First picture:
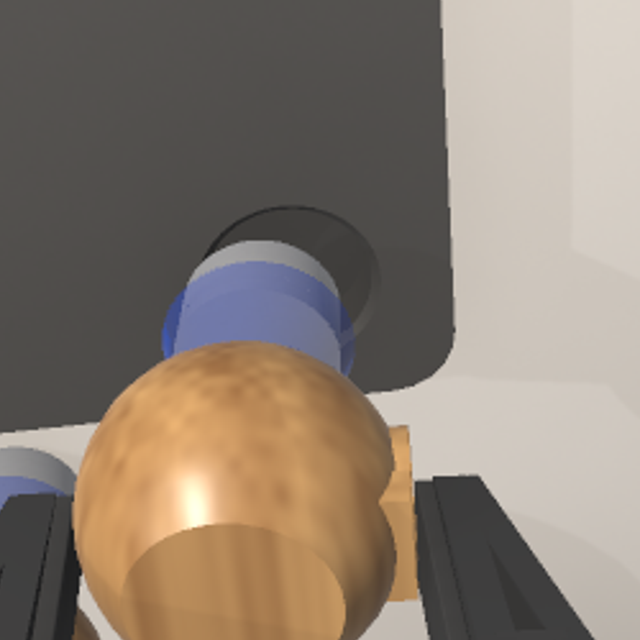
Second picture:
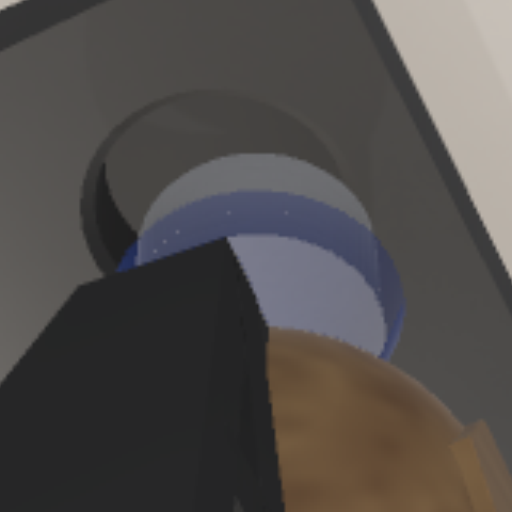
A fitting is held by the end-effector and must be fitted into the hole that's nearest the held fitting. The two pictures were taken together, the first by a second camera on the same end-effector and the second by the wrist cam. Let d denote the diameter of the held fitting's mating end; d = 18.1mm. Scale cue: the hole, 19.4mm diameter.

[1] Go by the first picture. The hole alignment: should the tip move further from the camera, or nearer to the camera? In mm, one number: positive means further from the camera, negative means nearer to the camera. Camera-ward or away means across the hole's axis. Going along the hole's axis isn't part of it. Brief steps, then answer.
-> The first picture: tip at (262, 304), hole at (289, 286)
The second picture: tip at (256, 248), hole at (220, 215)
Let g be the gap along the axis, d the offset away from the first picture's camera, and s the offset to the right in the first picture
s ≈ -3.3 mm
In the first picture it looks 1.8 mm out along the axis: 0.54 g + 0.84 d + 0.02 s = 1.8
In the second picture it looks 2.2 mm out along the axis: 0.5 g - 0.44 d - 0.75 s = 2.2
Solving: g = 0.9 mm, d = 1.6 mm
Answer: -1.6
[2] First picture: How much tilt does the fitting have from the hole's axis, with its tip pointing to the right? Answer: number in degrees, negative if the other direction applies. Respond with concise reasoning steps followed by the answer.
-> Tip at (262, 304)
30 mm back along its center line: (245, 479)
If it were straight, that would be at (272, 480)
The difference has a component of 27.2 px to the left
At about 10.64 px/mm, that's 27.2 / 10.64 = 2.6 mm
Its back end leans asin(2.6 / 30) = 5° that way, so its tip points to the right
Answer: +5
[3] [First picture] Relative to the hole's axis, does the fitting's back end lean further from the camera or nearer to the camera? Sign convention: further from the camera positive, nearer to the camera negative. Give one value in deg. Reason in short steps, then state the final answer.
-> If it were straight, the fitting would be seen about 33° from end-on
It's seen about 33° from end-on
Its back end leans 33 - 33 = 0°
Answer: 0
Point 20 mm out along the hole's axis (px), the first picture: (299, 392)
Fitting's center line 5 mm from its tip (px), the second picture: (257, 287)
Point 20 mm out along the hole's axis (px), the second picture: (205, 368)
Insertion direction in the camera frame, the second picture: [0.02, -0.50, 0.87]
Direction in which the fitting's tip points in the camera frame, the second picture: [-0.01, -0.57, 0.82]
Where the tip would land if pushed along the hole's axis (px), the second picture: (257, 242)
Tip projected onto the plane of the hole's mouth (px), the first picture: (262, 300)
